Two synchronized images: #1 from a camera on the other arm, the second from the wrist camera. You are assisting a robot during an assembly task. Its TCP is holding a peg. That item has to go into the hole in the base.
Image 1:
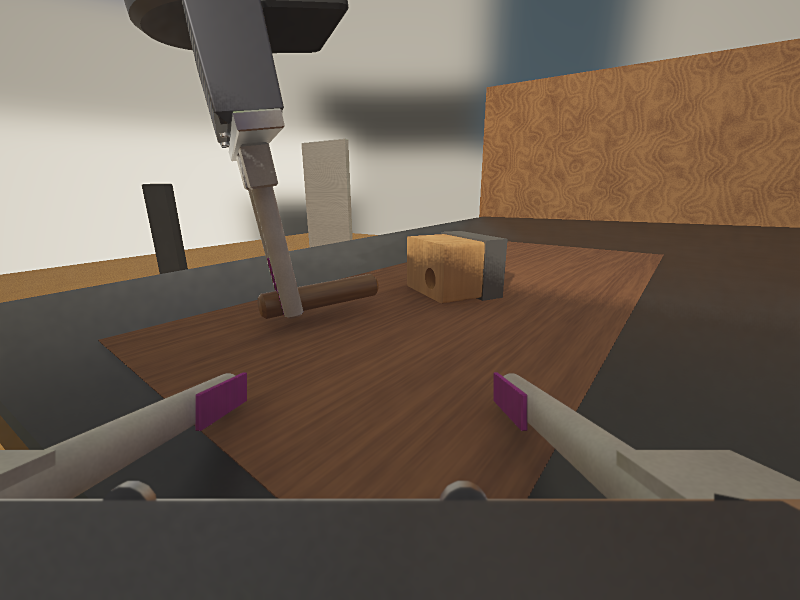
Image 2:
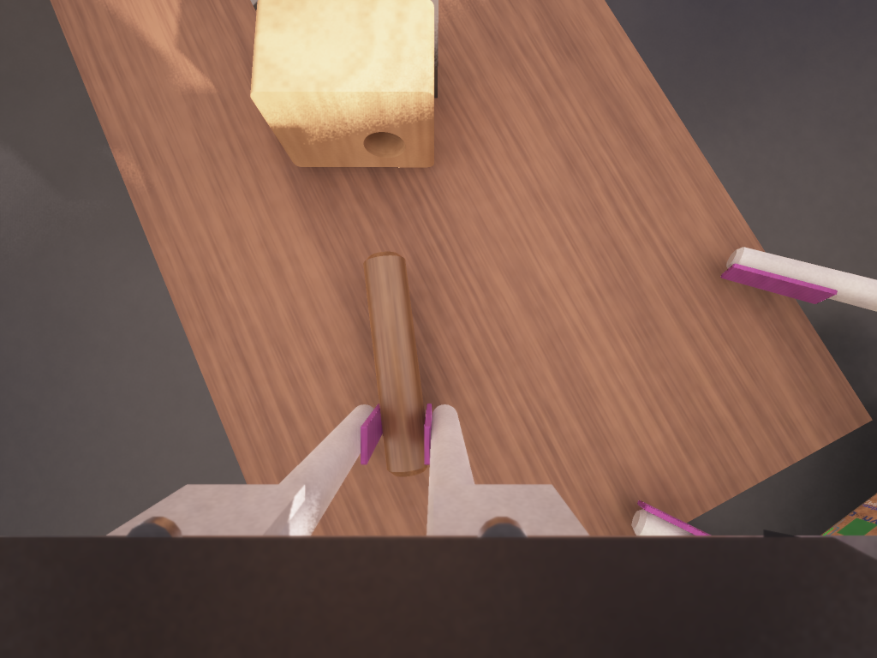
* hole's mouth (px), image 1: [430, 278]
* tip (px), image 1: [374, 284]
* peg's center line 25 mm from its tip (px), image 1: [338, 291]
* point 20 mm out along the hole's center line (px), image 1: [404, 281]
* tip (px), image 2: [383, 256]
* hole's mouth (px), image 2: [384, 145]
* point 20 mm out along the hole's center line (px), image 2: [383, 198]
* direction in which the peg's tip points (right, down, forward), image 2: [-0.13, -0.99, 0.10]
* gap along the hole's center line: 41.4 mm
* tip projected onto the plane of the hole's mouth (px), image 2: [385, 144]
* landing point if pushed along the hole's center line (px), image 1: [430, 277]
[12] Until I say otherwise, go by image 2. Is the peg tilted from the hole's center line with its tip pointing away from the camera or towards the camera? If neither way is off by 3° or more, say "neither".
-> neither
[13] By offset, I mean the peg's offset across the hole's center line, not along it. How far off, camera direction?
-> 0.9 mm too close to the camera.
